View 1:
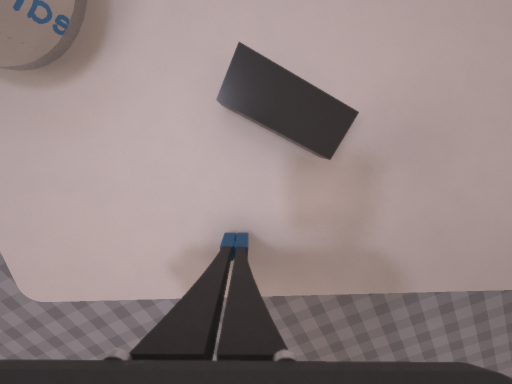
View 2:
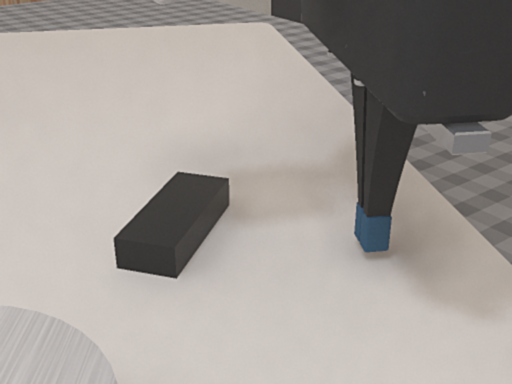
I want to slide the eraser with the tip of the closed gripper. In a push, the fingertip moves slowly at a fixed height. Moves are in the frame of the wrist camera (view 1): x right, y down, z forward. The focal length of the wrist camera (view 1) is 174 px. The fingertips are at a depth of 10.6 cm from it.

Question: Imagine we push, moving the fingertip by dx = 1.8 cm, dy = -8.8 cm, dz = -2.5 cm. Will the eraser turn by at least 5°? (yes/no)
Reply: yes

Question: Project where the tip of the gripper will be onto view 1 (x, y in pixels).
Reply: [268, 63]

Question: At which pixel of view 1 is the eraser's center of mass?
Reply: [286, 108]

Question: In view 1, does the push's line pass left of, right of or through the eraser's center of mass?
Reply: Left of it
